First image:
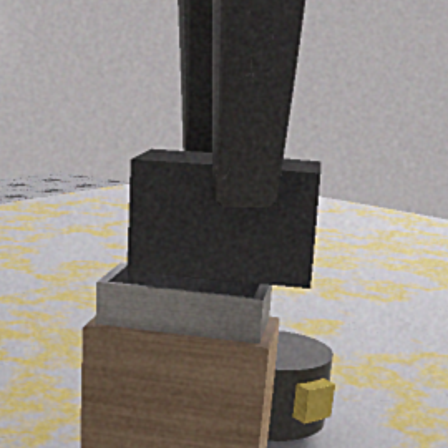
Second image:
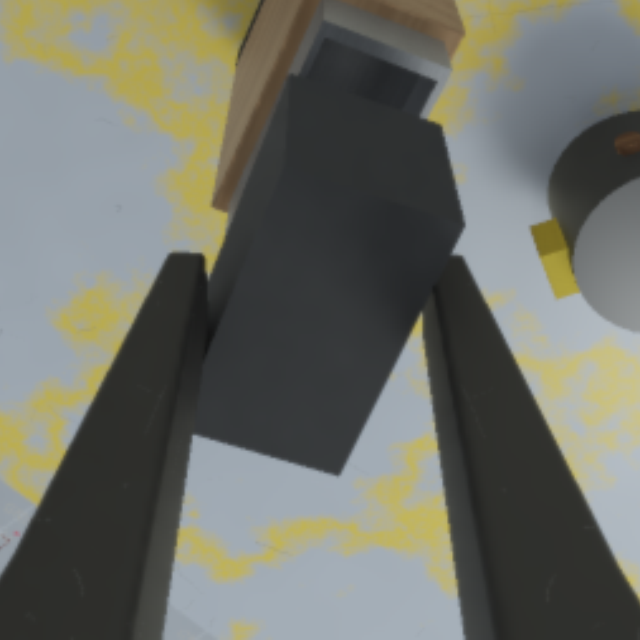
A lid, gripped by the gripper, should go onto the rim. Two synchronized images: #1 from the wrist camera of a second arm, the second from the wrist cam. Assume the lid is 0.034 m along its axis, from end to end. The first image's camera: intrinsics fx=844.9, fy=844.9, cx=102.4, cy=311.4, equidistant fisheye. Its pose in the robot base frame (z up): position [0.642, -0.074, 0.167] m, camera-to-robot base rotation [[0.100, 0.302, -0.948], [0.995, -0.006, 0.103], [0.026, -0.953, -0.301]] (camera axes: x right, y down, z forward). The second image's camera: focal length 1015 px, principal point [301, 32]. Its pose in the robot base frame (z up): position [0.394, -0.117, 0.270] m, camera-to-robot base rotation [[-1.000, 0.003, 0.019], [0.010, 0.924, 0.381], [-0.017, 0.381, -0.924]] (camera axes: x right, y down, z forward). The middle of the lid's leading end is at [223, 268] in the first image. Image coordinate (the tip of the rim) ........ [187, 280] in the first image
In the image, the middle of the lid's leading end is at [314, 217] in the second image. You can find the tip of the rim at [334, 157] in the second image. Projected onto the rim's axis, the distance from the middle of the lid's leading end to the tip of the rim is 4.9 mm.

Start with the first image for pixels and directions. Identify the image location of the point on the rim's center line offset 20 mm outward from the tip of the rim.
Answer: [190, 217]
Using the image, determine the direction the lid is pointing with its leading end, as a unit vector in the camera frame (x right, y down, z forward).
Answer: [-0.03, 0.95, 0.30]
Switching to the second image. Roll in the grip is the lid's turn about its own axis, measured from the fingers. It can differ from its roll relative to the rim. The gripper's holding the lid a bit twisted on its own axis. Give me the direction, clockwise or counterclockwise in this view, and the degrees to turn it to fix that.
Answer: Counterclockwise, 20.1°
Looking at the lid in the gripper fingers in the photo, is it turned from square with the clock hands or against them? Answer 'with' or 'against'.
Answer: with
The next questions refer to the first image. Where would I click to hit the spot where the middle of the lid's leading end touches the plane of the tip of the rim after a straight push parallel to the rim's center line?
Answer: [222, 283]
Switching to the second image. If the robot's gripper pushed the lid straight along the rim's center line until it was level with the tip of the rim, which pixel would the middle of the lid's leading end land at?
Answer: [314, 204]
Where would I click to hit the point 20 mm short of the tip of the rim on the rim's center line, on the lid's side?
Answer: [335, 213]
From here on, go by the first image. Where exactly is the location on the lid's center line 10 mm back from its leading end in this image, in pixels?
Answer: [225, 236]
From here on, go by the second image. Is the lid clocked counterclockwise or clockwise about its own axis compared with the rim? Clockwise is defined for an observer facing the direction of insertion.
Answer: counterclockwise
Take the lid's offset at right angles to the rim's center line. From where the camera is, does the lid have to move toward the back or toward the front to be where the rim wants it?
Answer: front
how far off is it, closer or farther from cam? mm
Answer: farther, 11 mm
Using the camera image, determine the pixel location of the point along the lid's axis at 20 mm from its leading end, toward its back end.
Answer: [314, 280]
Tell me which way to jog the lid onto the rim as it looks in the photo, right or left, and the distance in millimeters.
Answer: Right, 4 millimeters
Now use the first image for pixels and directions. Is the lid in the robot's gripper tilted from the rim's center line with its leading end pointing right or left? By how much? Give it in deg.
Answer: 0.0°
